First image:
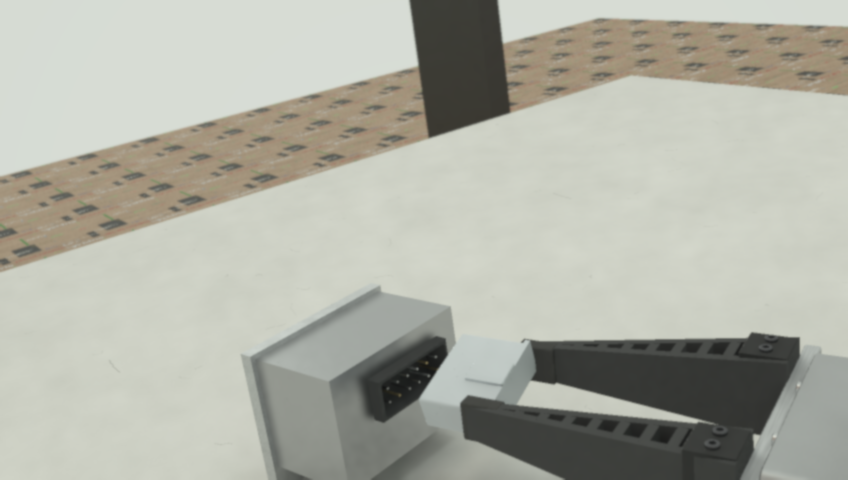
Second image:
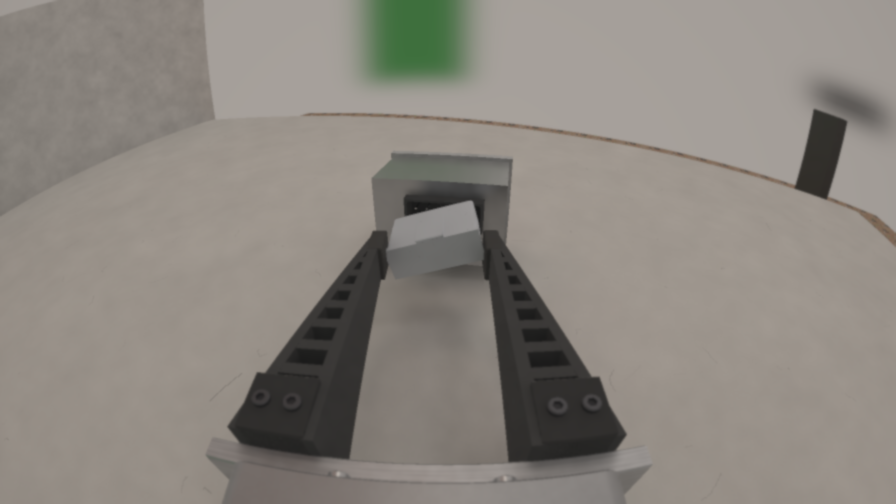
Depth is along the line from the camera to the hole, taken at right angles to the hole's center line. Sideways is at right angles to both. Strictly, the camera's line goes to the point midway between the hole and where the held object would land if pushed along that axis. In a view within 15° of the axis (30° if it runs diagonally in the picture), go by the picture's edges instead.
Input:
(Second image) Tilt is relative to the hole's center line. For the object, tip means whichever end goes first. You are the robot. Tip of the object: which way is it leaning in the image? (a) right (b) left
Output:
b
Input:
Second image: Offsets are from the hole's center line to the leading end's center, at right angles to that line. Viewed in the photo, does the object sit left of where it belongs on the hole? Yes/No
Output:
Yes
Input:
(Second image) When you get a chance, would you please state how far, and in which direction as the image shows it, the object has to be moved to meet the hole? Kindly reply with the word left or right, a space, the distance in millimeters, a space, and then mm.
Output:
right 2 mm
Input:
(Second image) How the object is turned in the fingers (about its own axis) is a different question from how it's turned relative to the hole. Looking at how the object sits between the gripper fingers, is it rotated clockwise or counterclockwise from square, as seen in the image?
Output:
Counterclockwise
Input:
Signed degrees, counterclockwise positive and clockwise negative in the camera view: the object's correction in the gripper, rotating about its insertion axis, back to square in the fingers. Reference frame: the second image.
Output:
-15°
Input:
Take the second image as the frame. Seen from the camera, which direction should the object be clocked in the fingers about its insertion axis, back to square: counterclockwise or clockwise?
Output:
clockwise
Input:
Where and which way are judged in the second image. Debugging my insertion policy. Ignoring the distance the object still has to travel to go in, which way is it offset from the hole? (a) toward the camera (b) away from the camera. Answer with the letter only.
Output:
a
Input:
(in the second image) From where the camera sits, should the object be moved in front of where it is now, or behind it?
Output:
behind
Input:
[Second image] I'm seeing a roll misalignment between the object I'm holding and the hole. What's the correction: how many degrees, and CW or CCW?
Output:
15° CW
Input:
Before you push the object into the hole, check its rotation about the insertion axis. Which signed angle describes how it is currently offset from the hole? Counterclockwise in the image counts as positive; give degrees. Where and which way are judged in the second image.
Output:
+15°
